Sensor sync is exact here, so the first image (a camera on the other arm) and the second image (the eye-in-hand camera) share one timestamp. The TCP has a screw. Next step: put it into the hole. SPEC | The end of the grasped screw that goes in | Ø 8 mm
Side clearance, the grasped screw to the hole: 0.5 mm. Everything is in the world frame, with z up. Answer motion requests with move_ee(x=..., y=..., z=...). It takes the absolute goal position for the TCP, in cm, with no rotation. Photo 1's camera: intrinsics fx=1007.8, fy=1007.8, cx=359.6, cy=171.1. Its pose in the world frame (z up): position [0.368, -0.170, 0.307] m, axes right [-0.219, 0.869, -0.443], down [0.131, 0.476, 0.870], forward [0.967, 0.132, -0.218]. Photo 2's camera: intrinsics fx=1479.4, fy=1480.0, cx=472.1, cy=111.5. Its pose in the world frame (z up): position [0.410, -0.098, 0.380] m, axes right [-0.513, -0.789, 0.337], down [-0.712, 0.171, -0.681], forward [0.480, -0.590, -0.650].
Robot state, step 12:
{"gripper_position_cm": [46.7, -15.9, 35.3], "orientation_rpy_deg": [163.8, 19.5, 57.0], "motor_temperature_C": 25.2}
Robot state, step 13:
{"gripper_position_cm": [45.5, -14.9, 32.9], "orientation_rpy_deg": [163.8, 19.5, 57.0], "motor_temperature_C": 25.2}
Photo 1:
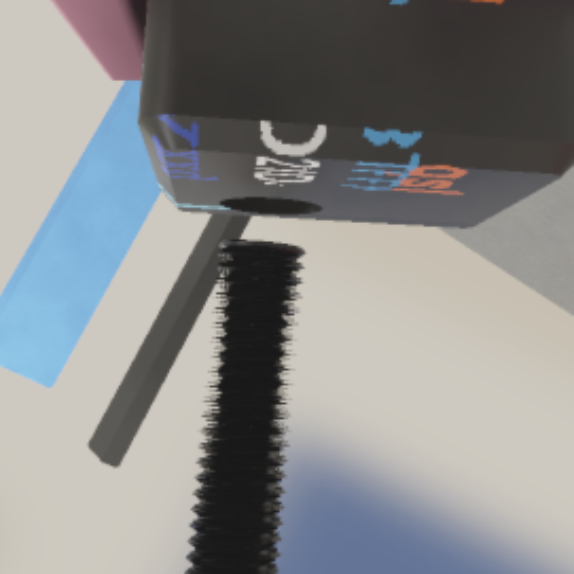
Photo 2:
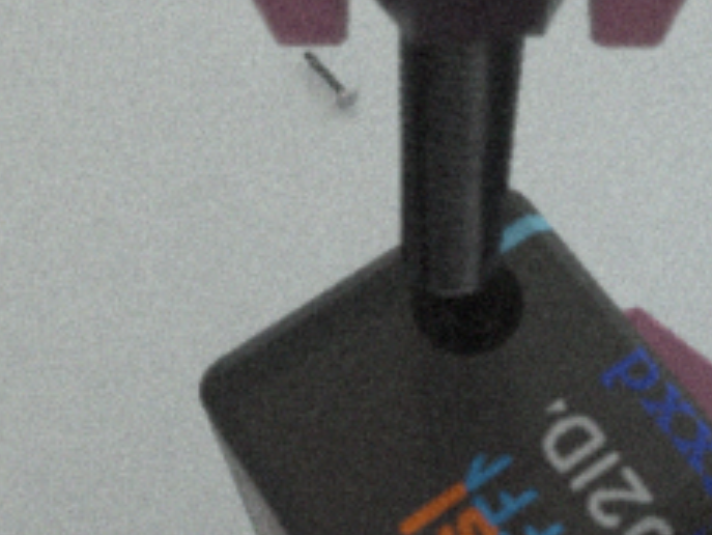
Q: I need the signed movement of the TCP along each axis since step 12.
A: [-1.2, 1.0, -2.4]
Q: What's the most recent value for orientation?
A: [163.8, 19.5, 57.0]
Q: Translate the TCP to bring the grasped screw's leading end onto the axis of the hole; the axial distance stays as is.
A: move_ee(x=45.2, y=-14.9, z=32.9)
